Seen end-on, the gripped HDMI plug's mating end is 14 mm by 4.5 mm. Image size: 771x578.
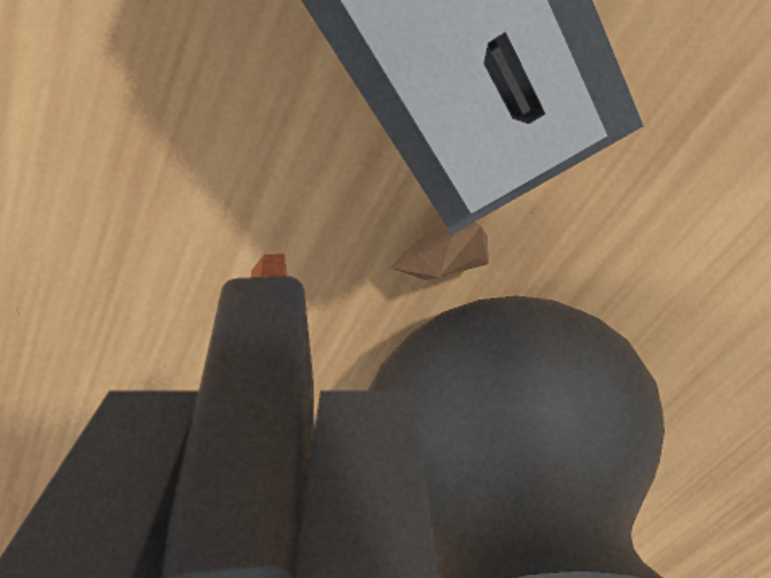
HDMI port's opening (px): (512, 83)
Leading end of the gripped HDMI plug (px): (273, 300)
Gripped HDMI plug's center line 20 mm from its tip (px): (264, 392)
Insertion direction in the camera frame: [0.00, -0.61, 0.79]
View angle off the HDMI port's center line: 17 deg
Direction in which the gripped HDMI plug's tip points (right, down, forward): [-0.10, -0.59, 0.80]
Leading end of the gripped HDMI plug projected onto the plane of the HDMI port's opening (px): (302, 198)

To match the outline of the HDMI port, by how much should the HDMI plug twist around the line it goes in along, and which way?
Anticlockwise, 32°.

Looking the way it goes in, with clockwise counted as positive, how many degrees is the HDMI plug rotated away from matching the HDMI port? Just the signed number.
+32

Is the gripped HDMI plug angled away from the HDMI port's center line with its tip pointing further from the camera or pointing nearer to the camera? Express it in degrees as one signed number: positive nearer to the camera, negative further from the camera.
-1

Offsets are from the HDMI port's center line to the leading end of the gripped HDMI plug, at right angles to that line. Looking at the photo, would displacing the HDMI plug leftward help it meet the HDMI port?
No

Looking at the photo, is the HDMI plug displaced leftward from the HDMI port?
Yes

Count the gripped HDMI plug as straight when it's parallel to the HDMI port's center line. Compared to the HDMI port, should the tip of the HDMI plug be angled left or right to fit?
Right.

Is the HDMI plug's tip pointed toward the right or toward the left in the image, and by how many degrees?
Toward the left, 6°

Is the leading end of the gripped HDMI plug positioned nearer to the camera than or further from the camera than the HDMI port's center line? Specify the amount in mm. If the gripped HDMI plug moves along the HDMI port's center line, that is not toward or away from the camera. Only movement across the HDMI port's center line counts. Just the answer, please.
19.0 mm further

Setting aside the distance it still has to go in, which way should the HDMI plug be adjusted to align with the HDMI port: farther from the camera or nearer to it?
Nearer
